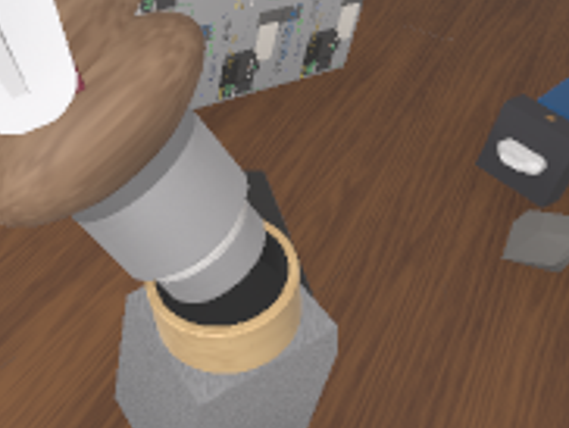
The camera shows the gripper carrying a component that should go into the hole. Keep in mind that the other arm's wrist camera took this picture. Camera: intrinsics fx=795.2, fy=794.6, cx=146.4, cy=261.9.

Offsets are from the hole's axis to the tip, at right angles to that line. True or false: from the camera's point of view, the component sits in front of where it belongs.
True

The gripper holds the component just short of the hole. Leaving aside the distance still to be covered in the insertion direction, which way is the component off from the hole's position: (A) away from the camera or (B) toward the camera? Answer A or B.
B

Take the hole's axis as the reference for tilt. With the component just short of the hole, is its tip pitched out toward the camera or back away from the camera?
Out toward the camera

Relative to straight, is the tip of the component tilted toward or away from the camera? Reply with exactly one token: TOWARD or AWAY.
TOWARD

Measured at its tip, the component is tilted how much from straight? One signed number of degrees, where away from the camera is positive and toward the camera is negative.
-15°

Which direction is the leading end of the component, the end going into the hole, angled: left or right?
right

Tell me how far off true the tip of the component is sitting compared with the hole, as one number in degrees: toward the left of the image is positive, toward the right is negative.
-27°

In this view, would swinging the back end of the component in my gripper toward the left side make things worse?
Yes
